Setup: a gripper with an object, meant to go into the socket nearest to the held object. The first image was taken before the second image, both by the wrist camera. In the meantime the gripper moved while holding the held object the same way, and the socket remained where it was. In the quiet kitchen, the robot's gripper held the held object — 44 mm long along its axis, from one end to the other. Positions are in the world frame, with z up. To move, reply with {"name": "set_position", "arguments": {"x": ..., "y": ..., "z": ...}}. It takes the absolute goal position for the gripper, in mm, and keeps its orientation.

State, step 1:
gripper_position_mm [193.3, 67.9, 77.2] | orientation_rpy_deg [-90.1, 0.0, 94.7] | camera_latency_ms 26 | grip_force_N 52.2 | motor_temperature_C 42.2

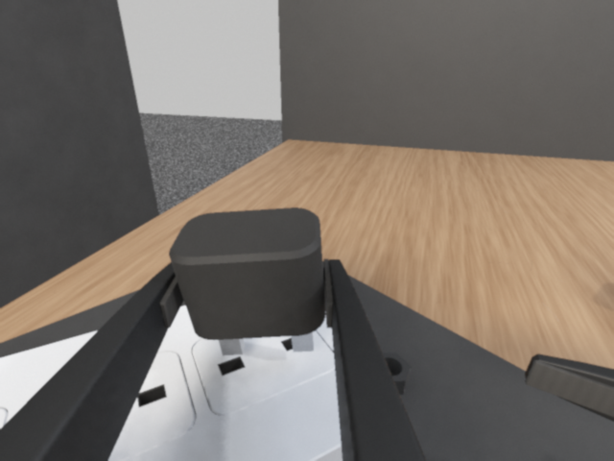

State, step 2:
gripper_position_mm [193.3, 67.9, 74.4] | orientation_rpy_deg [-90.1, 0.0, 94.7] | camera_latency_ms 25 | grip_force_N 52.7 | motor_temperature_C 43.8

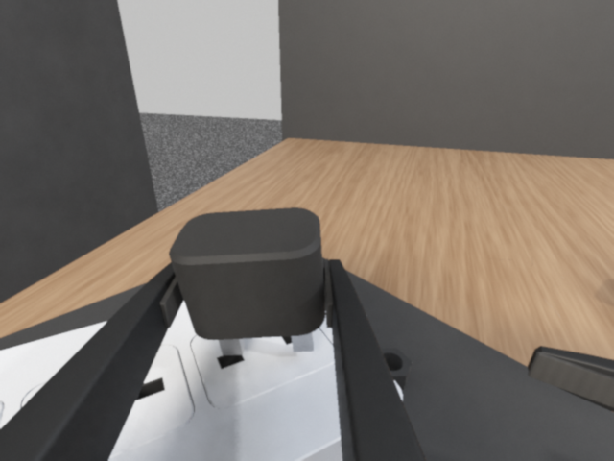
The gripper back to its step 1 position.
{"name": "set_position", "arguments": {"x": 193.3, "y": 67.9, "z": 77.2}}
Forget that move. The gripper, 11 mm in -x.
{"name": "set_position", "arguments": {"x": 182.3, "y": 67.9, "z": 74.4}}
